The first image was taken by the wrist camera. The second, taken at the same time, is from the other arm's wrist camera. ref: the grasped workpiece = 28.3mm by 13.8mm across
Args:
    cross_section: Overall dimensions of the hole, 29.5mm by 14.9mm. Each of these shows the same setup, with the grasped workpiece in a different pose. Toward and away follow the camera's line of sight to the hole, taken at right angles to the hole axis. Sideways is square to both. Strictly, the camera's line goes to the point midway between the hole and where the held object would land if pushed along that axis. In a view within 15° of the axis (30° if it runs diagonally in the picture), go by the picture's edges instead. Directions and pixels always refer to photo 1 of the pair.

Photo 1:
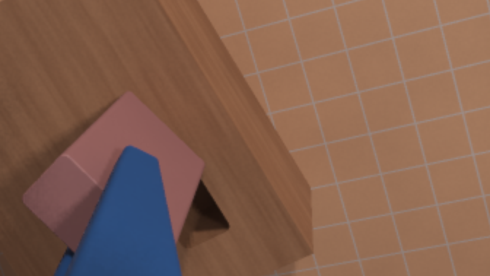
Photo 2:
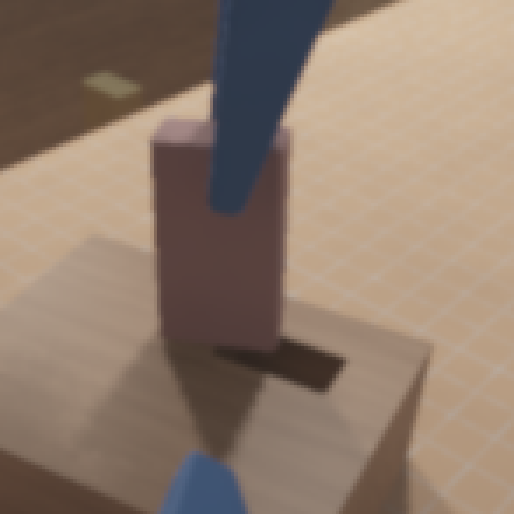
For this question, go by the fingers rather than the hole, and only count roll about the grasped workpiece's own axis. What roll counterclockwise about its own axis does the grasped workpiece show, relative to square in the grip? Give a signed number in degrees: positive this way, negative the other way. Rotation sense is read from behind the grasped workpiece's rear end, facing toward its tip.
-13

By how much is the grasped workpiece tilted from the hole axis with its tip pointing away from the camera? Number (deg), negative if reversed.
4

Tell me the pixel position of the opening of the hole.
(179, 194)

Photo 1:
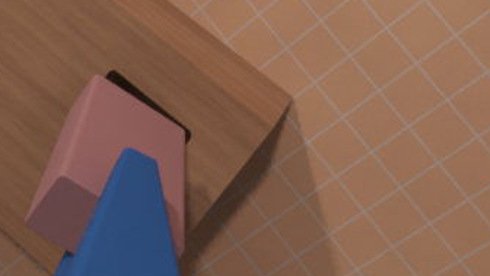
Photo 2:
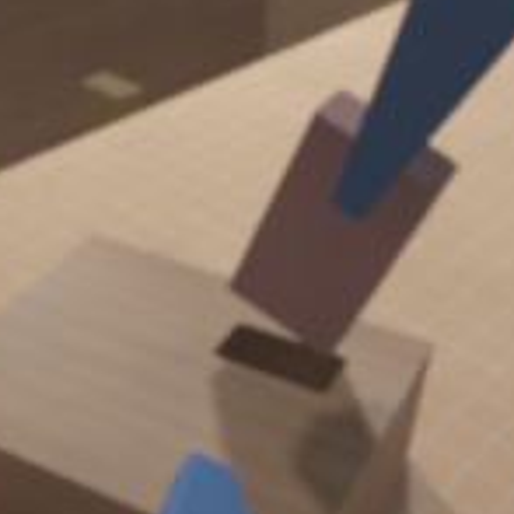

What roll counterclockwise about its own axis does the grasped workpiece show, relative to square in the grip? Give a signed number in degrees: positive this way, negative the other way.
-7

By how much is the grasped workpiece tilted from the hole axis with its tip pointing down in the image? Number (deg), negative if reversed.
-11

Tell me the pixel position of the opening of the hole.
(137, 120)

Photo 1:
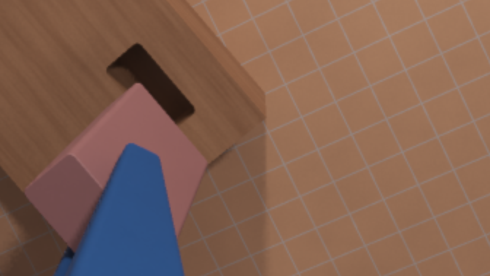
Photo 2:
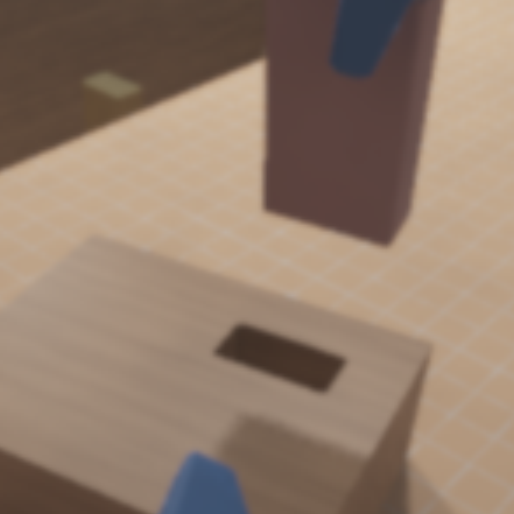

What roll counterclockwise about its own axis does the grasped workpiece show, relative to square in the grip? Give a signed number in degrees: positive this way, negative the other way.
-19

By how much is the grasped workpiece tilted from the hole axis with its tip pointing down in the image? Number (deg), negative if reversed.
-4

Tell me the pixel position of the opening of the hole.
(150, 90)

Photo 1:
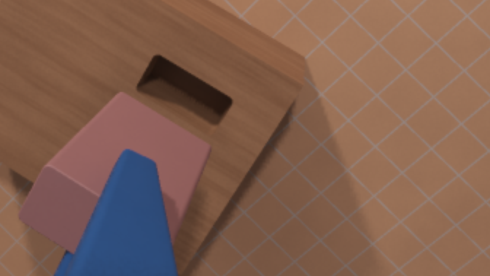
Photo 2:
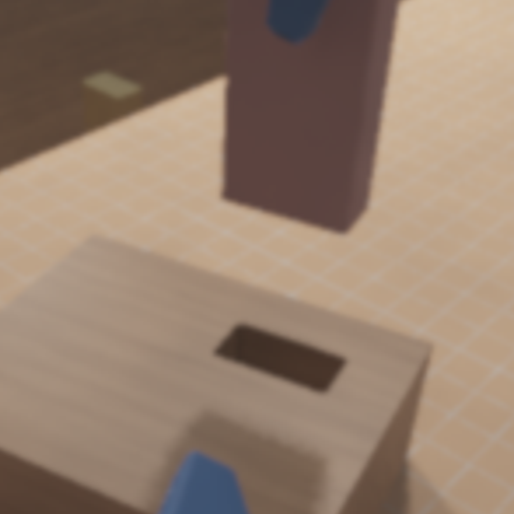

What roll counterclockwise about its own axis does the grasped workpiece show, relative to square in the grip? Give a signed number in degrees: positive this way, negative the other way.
0

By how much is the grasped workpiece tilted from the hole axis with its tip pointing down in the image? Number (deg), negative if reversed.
0

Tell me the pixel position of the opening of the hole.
(183, 95)

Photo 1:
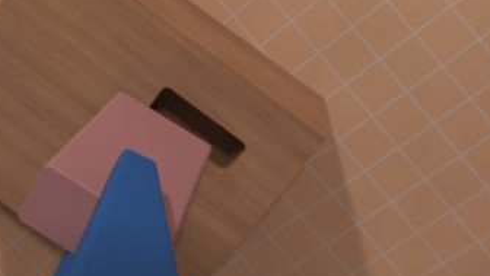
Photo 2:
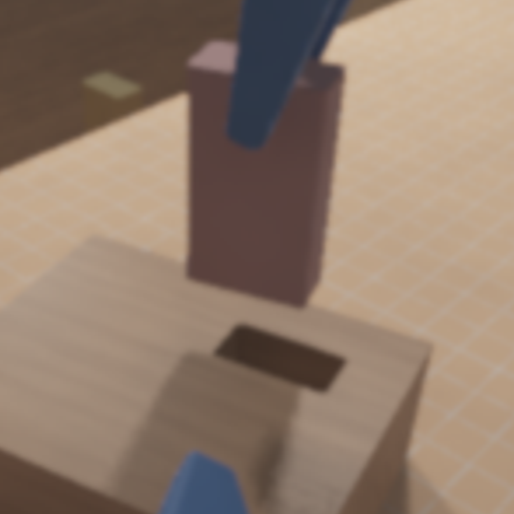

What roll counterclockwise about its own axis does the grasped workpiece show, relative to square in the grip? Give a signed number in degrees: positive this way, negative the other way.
0

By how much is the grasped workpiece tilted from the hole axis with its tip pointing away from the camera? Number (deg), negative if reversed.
0

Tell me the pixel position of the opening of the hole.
(191, 134)

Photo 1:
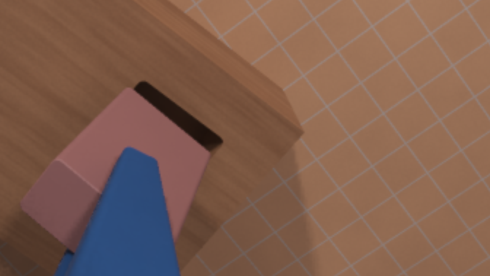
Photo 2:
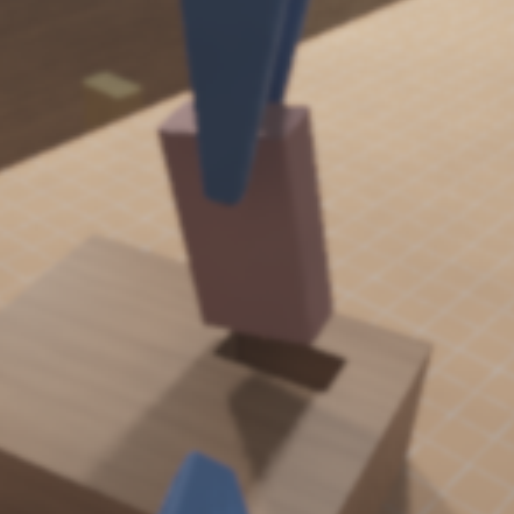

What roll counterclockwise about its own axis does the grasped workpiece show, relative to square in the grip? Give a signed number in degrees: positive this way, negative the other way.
-9

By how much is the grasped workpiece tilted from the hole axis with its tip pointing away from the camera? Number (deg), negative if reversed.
1

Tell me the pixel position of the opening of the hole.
(167, 129)
